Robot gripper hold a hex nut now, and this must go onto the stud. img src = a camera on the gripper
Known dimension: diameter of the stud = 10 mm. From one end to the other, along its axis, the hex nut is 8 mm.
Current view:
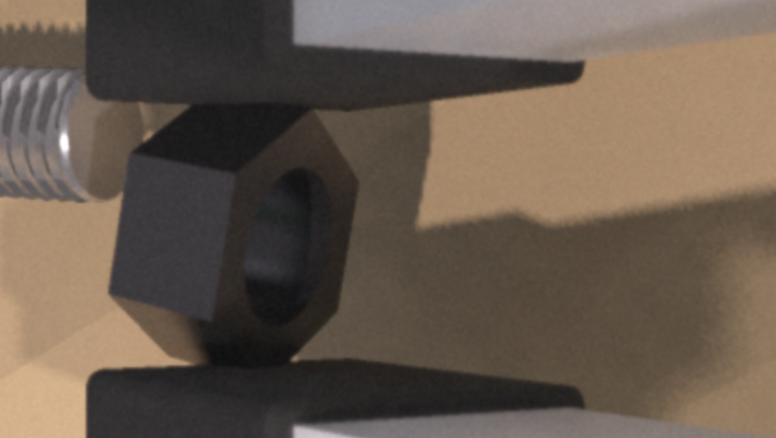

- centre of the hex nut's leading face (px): (185, 223)
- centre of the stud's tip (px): (106, 136)
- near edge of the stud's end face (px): (65, 132)
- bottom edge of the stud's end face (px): (102, 203)
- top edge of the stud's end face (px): (110, 69)
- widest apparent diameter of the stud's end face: 134 px
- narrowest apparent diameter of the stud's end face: 80 px
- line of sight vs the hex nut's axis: 56 deg
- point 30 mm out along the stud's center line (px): (494, 155)
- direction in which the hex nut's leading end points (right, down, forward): [-0.83, -0.19, 0.52]
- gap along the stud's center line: 8 mm
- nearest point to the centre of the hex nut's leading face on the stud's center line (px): (200, 140)
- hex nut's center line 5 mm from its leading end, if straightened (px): (247, 228)
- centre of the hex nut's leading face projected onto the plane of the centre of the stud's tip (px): (91, 216)
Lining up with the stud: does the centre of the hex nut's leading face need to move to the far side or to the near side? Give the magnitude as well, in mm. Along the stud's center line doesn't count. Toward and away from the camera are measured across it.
far side, 1 mm
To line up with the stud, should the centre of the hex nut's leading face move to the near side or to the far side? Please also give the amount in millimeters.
far side, 1 mm
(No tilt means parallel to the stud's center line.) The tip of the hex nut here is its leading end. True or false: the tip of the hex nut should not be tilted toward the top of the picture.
True
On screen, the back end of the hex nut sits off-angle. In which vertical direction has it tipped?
Down
